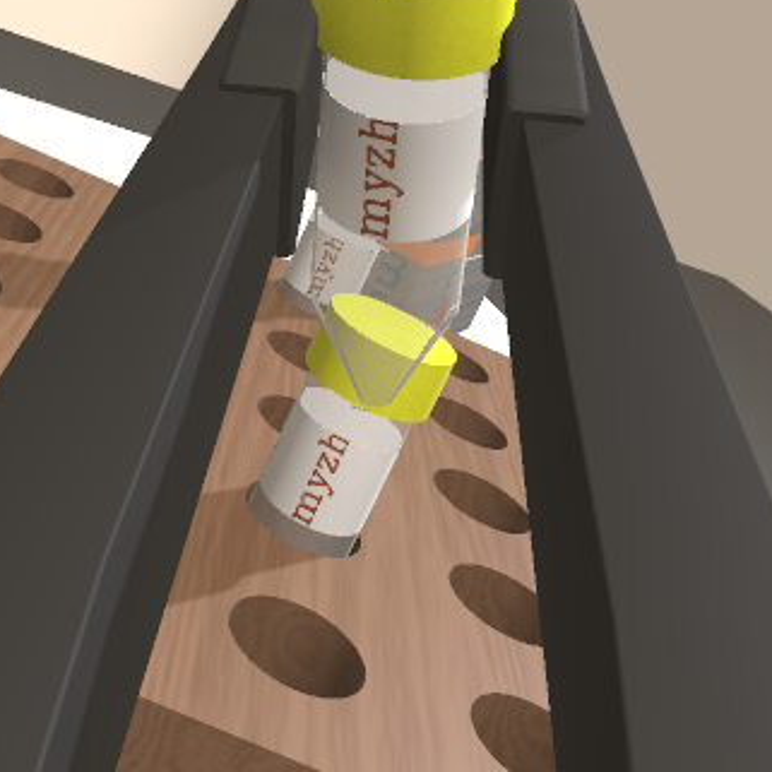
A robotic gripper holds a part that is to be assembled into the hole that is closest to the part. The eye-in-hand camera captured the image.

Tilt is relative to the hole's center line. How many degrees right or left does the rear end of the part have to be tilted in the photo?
15° right.

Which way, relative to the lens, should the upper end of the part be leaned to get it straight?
Away from the lens

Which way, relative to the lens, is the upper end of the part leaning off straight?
Toward the lens

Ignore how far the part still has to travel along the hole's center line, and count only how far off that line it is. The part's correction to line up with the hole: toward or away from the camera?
Away

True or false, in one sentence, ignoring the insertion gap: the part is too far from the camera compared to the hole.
False, it is not too far from the camera.

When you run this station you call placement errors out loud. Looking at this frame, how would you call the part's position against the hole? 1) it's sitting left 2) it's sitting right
1

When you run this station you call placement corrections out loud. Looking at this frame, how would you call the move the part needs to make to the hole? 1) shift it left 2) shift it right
2

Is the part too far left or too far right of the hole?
left
